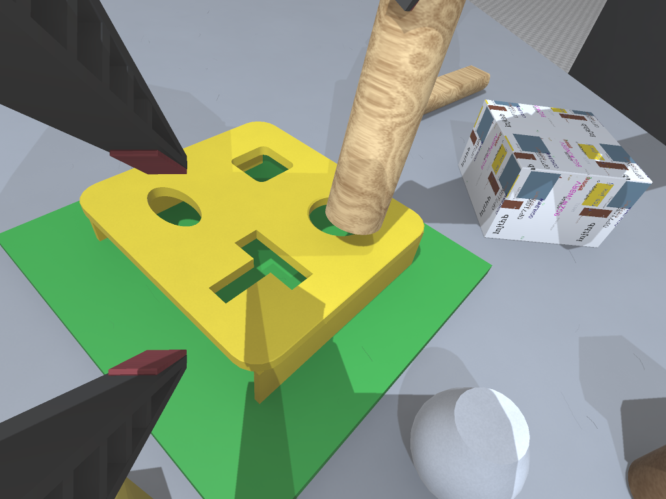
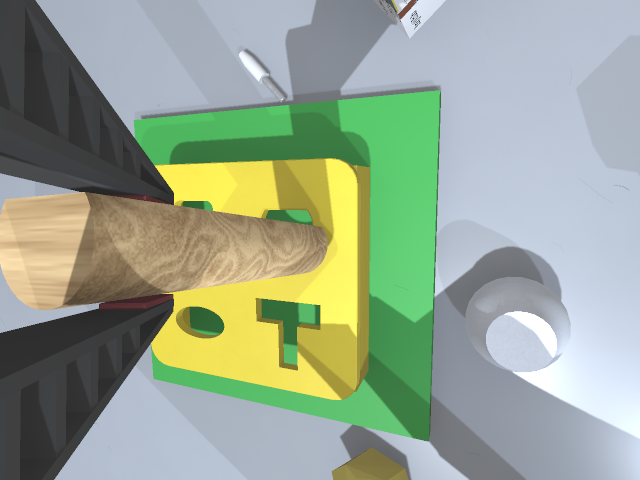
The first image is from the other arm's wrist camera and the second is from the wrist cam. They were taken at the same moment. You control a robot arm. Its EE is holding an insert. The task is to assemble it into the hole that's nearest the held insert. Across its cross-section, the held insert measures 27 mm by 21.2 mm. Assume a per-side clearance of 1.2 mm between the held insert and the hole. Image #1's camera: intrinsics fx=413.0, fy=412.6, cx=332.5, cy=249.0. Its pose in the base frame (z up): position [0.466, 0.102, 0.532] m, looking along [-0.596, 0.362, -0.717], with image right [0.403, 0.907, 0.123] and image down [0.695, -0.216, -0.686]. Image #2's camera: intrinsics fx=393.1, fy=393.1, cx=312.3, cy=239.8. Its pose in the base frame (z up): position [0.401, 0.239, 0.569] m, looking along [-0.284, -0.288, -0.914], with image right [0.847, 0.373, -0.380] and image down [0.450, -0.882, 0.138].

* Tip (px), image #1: [353, 216]
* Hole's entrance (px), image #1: [338, 214]
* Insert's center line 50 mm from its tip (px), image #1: [386, 112]
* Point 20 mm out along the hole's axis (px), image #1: [343, 182]
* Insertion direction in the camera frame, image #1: [-0.12, 0.69, 0.72]
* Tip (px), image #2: [300, 244]
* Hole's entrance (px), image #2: [285, 228]
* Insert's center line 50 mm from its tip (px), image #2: [240, 242]
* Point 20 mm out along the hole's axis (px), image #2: [265, 232]
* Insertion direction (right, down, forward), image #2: [0.38, -0.14, 0.91]
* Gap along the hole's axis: 1.1 cm
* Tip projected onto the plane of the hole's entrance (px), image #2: [309, 241]
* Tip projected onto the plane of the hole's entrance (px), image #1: [350, 233]

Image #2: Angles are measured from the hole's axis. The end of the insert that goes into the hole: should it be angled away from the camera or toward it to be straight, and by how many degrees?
Toward the camera, 3°

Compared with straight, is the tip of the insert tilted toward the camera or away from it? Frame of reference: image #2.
The tip is tilted 3° away from the camera.

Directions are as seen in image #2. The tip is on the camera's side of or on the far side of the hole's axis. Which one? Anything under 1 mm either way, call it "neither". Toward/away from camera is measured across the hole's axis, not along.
Camera's side

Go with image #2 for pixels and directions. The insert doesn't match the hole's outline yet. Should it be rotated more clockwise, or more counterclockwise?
It should be rotated more clockwise.

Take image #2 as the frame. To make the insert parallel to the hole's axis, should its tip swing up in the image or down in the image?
Up

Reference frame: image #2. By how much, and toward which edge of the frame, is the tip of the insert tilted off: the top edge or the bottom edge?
9° toward the bottom edge

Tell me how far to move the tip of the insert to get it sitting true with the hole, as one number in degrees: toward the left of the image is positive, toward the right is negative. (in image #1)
-5°

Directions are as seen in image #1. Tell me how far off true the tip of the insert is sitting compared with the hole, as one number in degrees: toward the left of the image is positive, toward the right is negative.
5°
